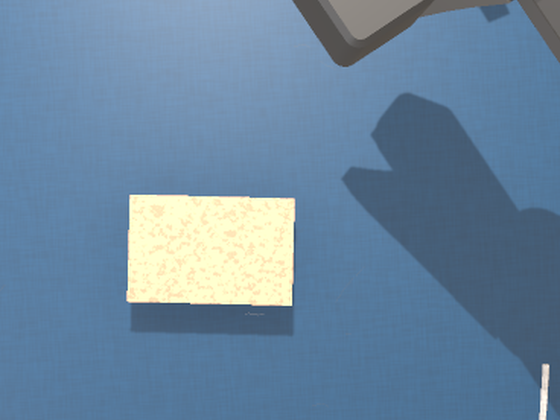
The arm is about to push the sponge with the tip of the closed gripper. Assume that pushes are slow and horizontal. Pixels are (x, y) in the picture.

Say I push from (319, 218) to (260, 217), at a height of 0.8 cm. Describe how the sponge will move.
It slides, and turns counterclockwise by about 10° (seen from above).
